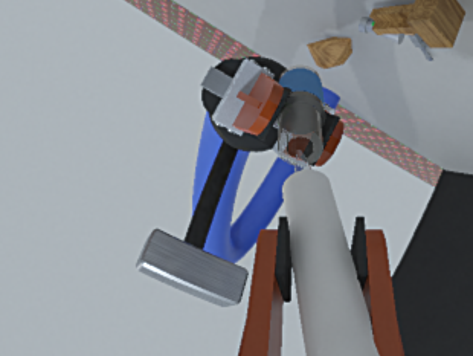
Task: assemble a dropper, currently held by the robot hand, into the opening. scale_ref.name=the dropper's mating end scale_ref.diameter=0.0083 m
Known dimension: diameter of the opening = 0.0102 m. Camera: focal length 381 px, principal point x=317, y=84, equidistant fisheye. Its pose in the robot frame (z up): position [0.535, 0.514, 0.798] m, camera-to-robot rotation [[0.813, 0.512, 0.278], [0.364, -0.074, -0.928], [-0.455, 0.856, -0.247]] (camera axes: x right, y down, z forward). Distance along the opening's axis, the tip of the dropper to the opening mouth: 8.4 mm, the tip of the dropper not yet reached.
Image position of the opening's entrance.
x=300, y=148
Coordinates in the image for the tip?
x=299, y=151
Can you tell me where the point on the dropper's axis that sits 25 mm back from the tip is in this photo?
x=308, y=199
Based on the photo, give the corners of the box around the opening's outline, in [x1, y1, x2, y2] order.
[286, 136, 313, 159]
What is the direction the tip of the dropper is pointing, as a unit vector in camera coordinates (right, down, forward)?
[-0.15, -0.42, 0.90]
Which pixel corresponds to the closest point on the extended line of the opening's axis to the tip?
x=300, y=161
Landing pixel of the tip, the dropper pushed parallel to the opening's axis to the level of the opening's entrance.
x=299, y=138
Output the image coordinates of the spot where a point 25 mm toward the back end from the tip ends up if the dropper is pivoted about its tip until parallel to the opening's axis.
x=299, y=200
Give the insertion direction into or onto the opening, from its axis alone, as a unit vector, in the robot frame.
[0.00, -0.82, -0.57]
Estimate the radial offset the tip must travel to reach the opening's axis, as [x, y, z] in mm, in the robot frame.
[2.9, -2.0, 2.9]
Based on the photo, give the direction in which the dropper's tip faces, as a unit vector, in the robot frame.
[-0.09, -0.86, -0.51]
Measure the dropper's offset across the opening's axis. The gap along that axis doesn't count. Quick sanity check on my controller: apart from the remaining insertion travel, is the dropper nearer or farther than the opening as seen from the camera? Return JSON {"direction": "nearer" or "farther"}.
{"direction": "nearer"}
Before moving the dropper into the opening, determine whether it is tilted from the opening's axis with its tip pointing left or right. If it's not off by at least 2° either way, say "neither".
Left
